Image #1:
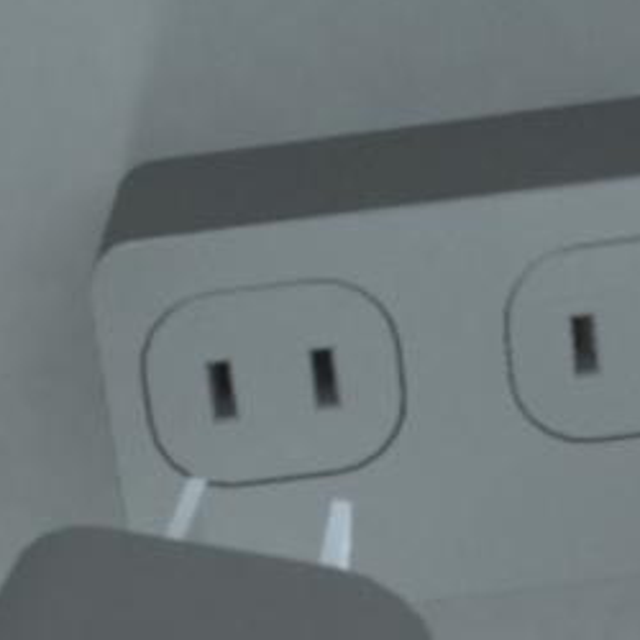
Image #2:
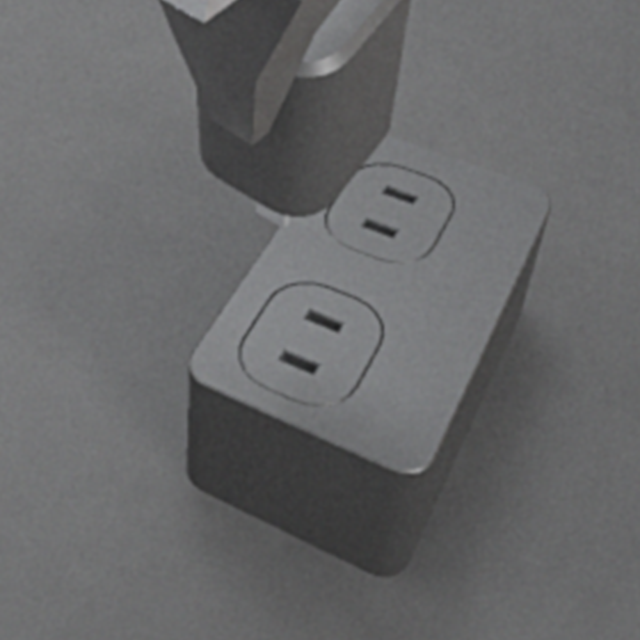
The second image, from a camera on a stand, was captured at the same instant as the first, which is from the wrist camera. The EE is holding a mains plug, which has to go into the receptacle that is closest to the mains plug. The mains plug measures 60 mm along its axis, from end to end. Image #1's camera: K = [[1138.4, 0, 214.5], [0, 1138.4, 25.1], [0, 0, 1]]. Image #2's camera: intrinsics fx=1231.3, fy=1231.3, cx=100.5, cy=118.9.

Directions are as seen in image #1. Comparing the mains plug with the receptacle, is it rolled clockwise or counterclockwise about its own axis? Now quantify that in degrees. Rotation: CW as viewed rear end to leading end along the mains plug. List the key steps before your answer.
Across its leading end, its midline runs from (191, 504) to (350, 531)
Matched to the receptacle, that would run from (192, 515) to (349, 520)
So it's rolled about 9° clockwise
So: Clockwise, 9 degrees
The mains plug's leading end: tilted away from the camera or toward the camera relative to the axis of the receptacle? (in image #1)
Toward
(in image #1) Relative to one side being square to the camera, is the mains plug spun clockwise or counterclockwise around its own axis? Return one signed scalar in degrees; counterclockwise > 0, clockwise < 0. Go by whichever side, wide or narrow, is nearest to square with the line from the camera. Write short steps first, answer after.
Across its leading end, its midline runs from (191, 504) to (350, 531)
Square to the camera, that would run from (193, 489) to (347, 546)
So it's rolled about 13° counterclockwise
So: 13
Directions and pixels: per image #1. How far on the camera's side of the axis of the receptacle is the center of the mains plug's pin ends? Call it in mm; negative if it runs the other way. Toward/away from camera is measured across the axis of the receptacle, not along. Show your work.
Image #1: leading end at (269, 517), receptacle at (273, 384)
Image #2: leading end at (291, 195), receptacle at (311, 341)
Let g be the gap along the axis, d the offset away from image #1's camera, and s the offset to the right in image #1
s ≈ -1.5 mm
In image #1 it looks 11.1 mm out along the axis: 0.44 g + 0.9 d + 0.01 s = 11.1
In image #2 it looks 26.4 mm out along the axis: 0.65 g - 0.28 d + 0.71 s = 26.4
Solving: g = 39.3 mm, d = -6.9 mm
So: 6.9
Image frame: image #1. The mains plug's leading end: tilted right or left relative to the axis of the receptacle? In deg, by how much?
Right, 14 degrees
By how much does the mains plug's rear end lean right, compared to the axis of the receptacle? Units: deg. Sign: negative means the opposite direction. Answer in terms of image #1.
-14
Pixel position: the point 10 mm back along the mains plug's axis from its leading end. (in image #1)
(245, 599)
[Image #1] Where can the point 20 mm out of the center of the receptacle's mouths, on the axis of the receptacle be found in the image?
(281, 472)
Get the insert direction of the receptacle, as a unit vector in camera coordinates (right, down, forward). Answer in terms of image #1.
[0.01, -0.15, 0.99]
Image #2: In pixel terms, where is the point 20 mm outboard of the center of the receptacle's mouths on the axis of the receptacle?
(320, 275)
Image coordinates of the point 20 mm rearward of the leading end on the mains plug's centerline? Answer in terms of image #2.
(295, 134)
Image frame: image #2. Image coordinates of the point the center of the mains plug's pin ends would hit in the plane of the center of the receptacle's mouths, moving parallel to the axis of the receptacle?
(278, 331)
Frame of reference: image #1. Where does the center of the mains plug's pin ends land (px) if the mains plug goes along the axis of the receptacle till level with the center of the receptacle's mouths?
(256, 331)
